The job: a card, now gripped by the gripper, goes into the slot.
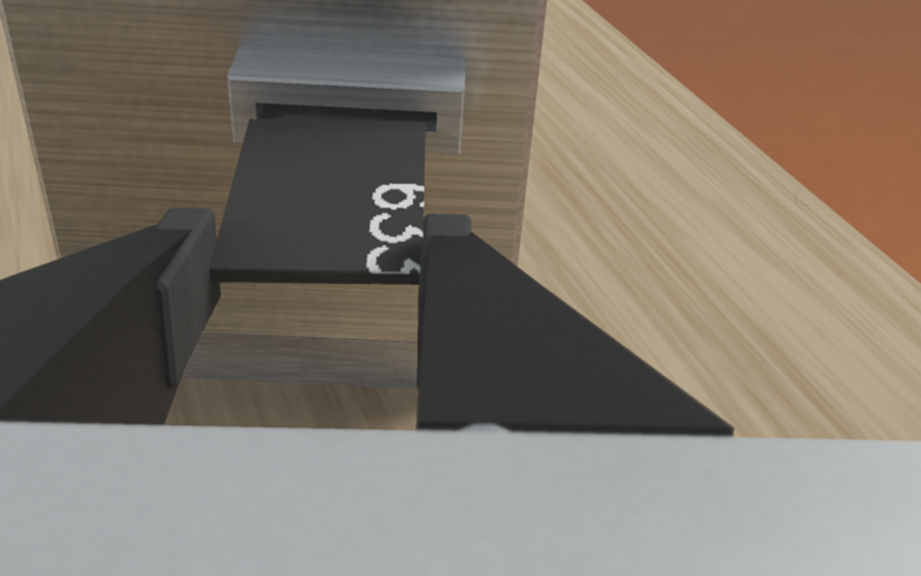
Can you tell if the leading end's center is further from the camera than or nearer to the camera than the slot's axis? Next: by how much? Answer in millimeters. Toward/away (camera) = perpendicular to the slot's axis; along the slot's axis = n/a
0.5 mm further
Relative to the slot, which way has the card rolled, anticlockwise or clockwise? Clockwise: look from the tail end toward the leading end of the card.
Anticlockwise
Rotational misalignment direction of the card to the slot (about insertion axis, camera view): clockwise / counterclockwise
counterclockwise
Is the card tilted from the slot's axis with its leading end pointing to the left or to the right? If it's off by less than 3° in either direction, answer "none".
none
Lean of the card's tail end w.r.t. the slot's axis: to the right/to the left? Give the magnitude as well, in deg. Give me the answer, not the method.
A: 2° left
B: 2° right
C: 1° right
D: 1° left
B
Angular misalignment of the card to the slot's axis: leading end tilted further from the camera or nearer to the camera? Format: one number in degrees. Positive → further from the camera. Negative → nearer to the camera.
-3
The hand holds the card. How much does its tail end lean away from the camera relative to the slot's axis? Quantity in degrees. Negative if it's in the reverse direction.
3
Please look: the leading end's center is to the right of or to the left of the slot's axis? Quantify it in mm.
0.9 mm left
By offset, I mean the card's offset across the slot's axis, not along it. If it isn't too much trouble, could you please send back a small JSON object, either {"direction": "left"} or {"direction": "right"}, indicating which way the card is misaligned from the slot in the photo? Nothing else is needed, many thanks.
{"direction": "left"}
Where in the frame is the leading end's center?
(338, 126)
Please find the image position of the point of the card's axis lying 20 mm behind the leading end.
(325, 214)
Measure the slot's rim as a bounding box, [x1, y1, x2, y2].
[255, 102, 437, 131]
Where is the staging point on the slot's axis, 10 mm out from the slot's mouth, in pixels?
(339, 154)
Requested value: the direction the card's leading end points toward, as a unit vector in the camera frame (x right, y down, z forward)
[-0.01, -0.66, 0.75]
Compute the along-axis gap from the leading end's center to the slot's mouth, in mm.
1.9
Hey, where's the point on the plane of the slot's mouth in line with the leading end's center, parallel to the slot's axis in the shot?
(339, 119)
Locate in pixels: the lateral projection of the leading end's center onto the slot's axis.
(345, 124)
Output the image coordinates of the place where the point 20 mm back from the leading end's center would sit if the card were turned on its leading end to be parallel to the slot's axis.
(321, 206)
